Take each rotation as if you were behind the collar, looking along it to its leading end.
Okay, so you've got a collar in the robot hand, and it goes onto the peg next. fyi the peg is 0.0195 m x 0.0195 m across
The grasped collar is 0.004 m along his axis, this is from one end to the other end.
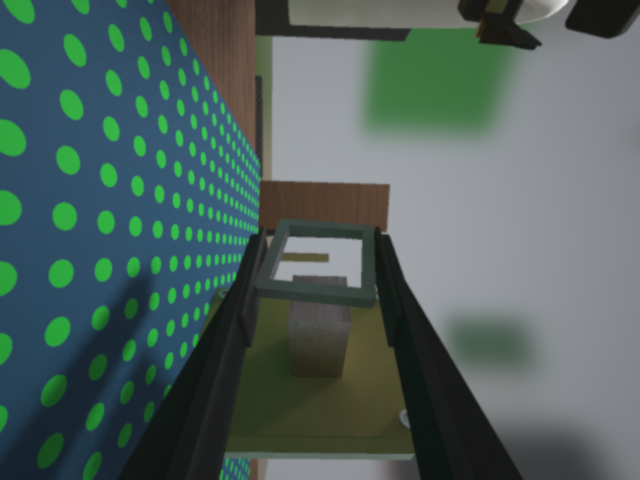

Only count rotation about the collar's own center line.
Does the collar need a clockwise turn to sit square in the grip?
No
